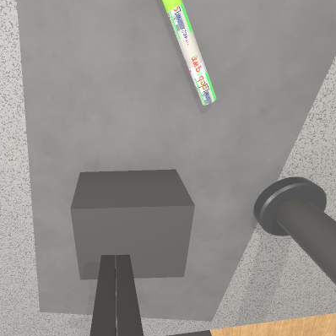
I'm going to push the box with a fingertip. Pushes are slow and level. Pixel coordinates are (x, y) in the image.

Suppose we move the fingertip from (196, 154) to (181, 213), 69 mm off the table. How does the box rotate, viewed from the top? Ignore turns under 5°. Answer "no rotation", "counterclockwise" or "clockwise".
clockwise
